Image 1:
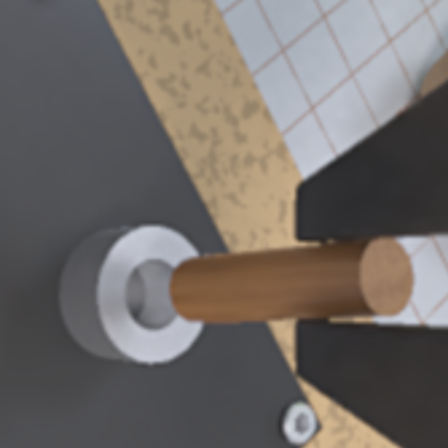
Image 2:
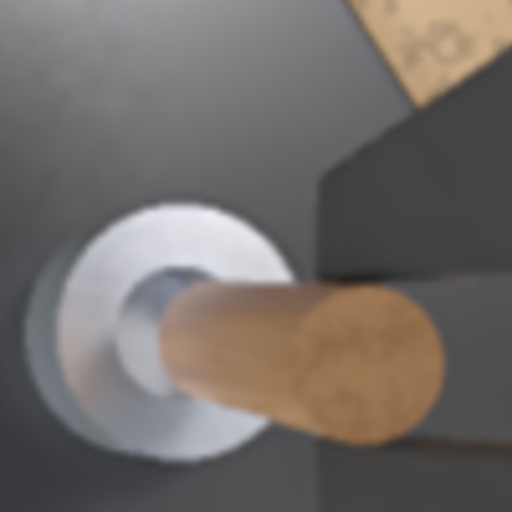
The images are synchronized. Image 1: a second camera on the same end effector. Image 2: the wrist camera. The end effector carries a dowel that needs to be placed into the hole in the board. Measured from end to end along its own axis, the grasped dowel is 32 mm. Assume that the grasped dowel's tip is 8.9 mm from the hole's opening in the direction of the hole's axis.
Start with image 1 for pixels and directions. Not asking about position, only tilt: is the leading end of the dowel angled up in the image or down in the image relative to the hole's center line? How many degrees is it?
down, 3 deg
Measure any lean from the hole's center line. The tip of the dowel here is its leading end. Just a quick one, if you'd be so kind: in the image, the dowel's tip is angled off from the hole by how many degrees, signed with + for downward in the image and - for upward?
+3°
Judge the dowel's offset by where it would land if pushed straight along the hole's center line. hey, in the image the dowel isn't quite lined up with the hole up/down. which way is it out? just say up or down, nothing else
up
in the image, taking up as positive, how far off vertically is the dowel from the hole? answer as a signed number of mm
+0.7 mm
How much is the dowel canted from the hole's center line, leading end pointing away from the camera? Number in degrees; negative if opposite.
-4
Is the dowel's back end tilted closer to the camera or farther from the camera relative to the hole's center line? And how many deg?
farther, 4 deg
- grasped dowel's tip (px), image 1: [194, 290]
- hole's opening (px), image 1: [154, 294]
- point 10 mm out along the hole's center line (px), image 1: [199, 295]
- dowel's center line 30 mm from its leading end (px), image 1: [375, 277]
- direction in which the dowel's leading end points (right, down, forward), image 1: [-0.52, 0.05, 0.85]
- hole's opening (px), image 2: [181, 332]
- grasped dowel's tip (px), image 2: [218, 340]
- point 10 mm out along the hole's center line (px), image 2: [224, 330]
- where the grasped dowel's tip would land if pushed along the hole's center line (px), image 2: [180, 341]
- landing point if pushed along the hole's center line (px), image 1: [155, 289]
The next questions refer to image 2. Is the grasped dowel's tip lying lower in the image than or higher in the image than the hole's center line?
lower
